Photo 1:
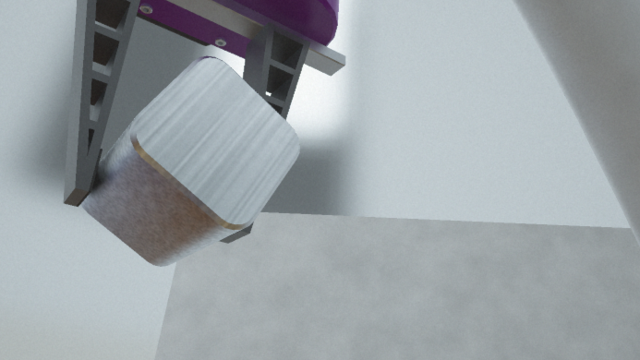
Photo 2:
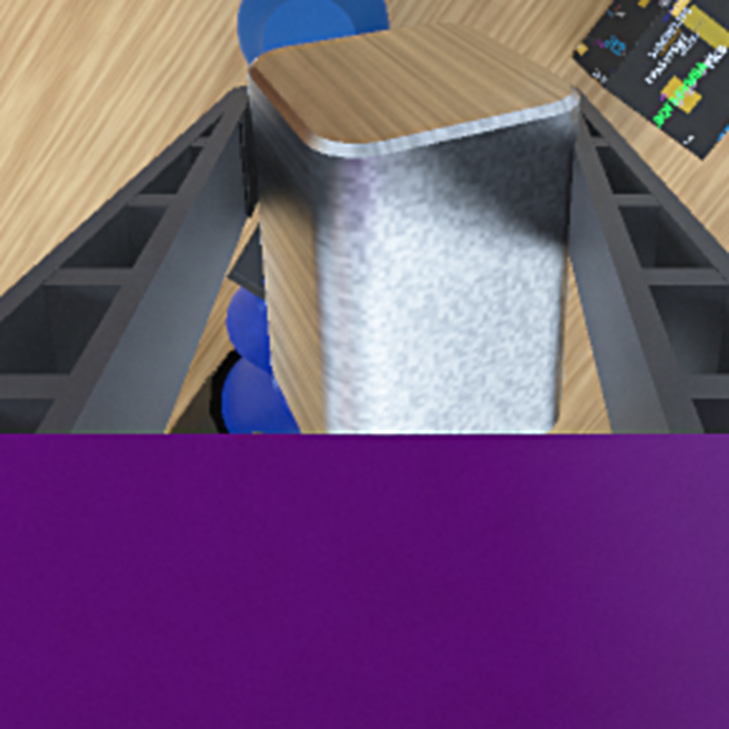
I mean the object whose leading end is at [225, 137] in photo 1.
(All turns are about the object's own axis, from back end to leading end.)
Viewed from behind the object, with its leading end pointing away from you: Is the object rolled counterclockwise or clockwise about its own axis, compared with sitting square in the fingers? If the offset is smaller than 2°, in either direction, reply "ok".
Counterclockwise
